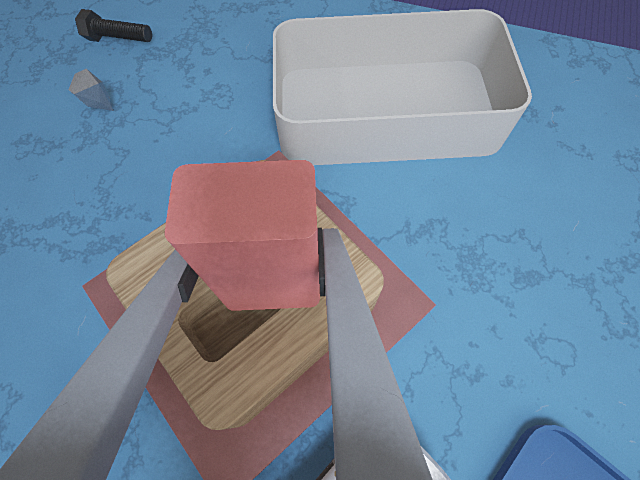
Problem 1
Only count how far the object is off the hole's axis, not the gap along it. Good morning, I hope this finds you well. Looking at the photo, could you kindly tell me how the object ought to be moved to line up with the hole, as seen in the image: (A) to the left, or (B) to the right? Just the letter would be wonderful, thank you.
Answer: A

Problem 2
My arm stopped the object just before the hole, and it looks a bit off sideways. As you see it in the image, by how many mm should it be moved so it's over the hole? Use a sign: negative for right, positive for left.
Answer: +25 mm

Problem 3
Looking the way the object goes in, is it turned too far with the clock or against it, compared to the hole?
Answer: With it

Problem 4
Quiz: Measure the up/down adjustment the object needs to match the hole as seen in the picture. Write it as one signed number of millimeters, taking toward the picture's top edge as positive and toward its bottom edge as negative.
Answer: -10 mm
